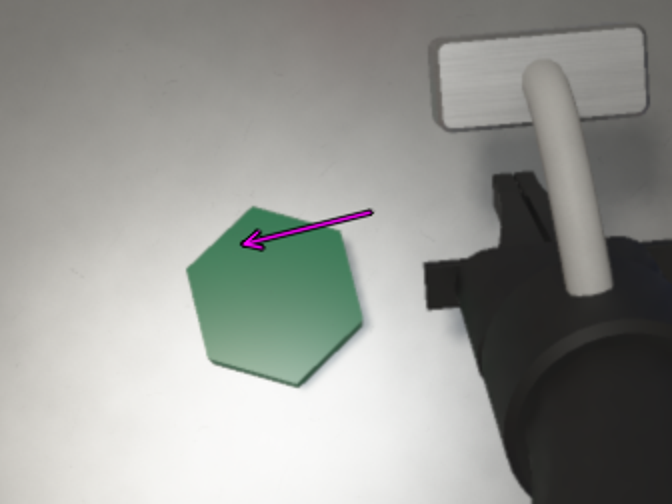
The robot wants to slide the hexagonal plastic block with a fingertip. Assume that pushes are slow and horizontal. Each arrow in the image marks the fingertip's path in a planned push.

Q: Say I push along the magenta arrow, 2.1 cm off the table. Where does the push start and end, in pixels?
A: From [370, 212] to [244, 243]

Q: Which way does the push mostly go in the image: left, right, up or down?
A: left

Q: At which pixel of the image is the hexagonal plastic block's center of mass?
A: [275, 298]

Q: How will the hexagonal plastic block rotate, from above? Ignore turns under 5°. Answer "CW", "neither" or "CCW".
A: CCW
